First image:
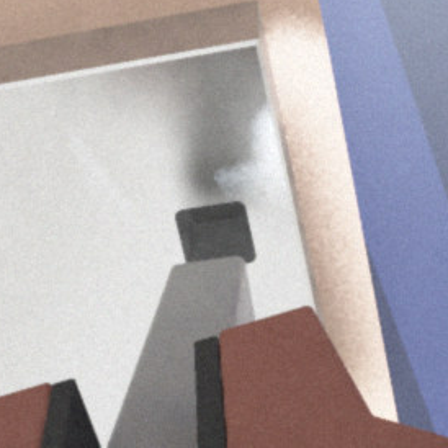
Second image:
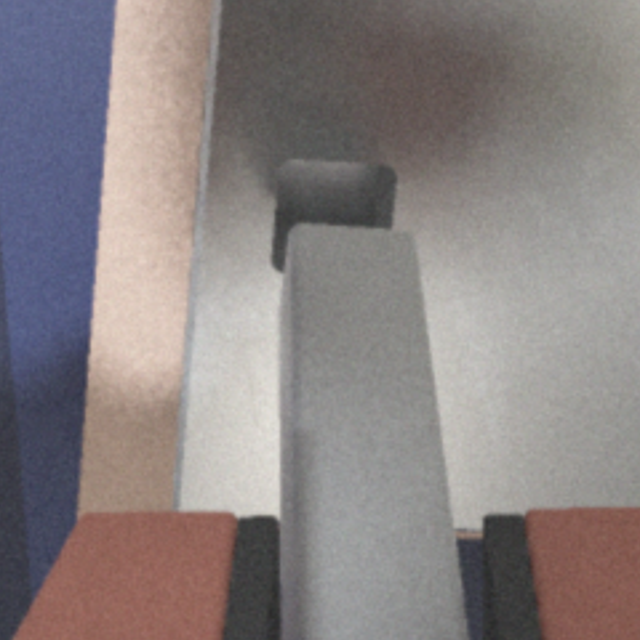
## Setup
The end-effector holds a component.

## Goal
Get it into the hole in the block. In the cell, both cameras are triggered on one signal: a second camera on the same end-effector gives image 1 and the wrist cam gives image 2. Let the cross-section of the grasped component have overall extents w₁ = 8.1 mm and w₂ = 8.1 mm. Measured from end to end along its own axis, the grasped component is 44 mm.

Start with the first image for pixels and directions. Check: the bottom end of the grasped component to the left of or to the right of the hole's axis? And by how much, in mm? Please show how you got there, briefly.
Leading end at (212, 297), hole at (215, 236)
Gap along the axis ≈ 11.8 mm
Pushed straight in, it lands at (215, 236)
Its miss has a component of 0.0 px to the left
Scale that way ≈ 8.58 px/mm
Offset = 0.0 / 8.58 = 0.0 mm
Answer: 0.0 mm
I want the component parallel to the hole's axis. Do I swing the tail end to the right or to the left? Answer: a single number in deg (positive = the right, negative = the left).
3
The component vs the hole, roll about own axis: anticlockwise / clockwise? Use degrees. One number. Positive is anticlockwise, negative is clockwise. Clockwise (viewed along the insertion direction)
-1
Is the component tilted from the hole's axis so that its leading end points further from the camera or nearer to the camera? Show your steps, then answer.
If it were straight, the component would be seen about 35° from end-on
It's seen about 20° from end-on
Its tail end leans 35 - 20 = 15° nearer to the camera, so its leading end points further from the camera
Answer: further
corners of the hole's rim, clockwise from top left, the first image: (172, 210), (244, 199), (257, 262), (188, 272)
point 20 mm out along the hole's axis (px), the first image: (210, 347)
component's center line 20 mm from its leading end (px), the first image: (195, 375)
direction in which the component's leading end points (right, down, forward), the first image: [0.11, -0.03, 0.99]
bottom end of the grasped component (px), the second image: (347, 279)
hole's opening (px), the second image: (333, 219)
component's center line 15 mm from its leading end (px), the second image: (357, 443)
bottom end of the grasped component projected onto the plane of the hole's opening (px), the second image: (333, 219)
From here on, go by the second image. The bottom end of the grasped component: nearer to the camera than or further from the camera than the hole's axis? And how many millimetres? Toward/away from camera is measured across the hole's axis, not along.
0.0 mm
